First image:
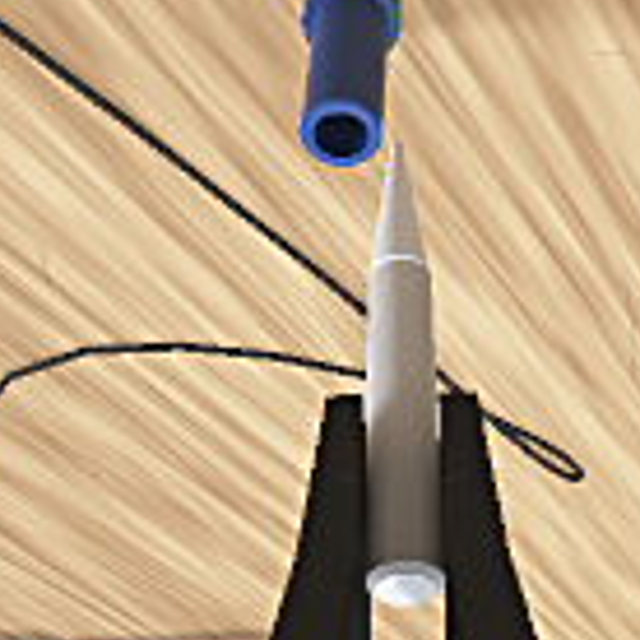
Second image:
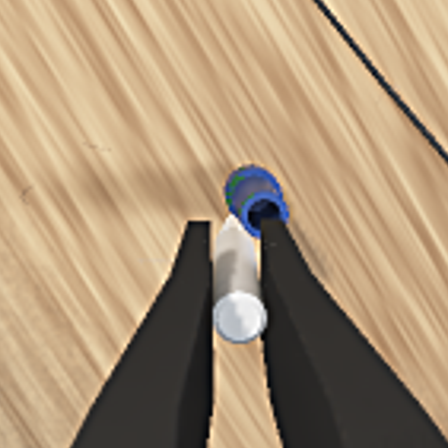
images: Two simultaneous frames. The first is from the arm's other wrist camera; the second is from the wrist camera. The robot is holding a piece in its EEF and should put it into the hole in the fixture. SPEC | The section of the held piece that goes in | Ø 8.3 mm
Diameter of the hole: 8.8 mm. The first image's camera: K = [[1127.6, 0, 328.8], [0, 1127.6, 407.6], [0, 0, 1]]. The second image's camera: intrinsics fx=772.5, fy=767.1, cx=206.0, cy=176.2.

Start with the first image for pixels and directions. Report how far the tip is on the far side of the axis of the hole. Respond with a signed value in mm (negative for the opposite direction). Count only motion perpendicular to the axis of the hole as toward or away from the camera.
-0.9
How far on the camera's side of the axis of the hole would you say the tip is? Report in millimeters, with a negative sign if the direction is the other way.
0.9
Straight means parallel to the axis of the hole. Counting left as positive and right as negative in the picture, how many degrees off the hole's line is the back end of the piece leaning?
-2.3°
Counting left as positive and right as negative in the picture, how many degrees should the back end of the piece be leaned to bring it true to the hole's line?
2.3°
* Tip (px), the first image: (396, 144)
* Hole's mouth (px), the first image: (341, 135)
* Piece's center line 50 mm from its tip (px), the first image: (402, 392)
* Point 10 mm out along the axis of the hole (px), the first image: (337, 178)
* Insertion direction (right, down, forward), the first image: [0.07, -0.78, 0.62]
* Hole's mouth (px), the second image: (264, 215)
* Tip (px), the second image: (231, 217)
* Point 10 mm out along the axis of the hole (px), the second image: (268, 223)
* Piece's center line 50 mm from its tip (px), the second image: (235, 271)
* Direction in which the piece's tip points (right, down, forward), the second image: [0.02, -0.16, 0.99]
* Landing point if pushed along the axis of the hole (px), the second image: (230, 216)
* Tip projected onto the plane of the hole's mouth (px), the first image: (397, 134)
